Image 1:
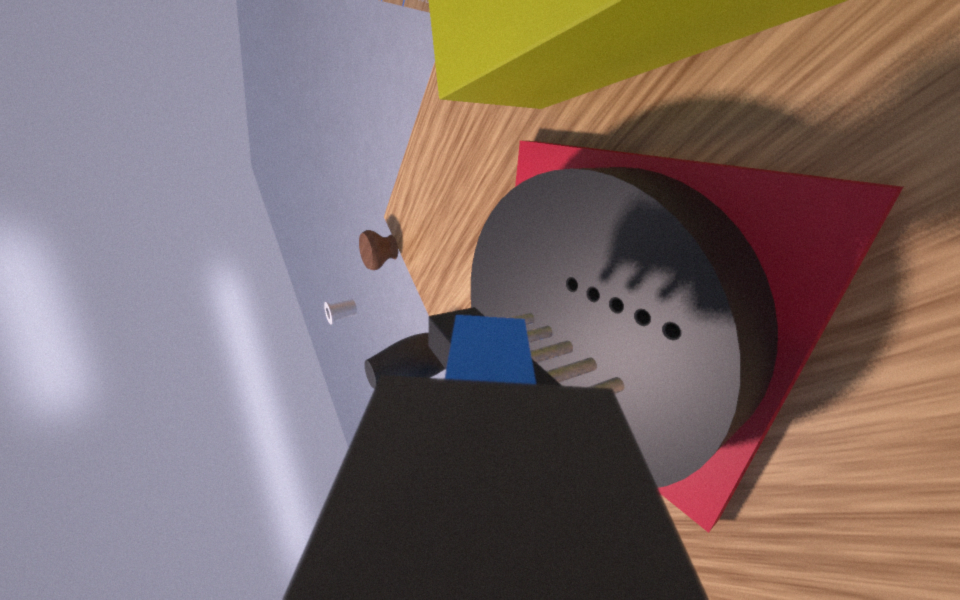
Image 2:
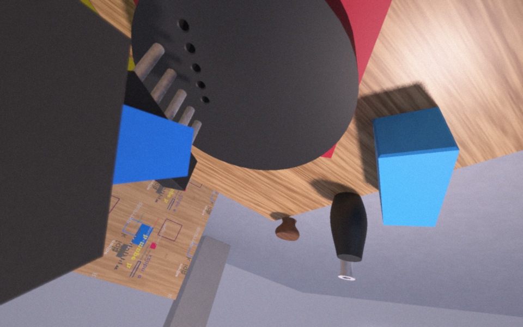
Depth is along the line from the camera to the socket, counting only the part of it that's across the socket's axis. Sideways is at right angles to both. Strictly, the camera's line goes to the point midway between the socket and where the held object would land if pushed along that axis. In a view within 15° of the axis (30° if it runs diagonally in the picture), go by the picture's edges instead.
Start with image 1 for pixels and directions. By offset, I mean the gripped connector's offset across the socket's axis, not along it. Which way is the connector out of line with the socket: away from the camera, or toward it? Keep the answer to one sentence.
It is out of line away from the camera.

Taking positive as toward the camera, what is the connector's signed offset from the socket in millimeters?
-2.0 mm

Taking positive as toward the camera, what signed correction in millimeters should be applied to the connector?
+2.0 mm

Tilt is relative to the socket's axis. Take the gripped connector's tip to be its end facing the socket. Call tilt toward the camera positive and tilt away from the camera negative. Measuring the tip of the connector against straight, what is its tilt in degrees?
+6°

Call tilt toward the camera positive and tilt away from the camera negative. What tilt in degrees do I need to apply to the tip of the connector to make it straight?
-6°

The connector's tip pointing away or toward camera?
toward

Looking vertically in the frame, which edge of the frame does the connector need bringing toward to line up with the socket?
The top edge

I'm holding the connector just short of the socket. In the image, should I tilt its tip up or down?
Up

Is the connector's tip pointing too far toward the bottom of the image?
Yes

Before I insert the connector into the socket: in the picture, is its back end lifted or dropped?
Lifted
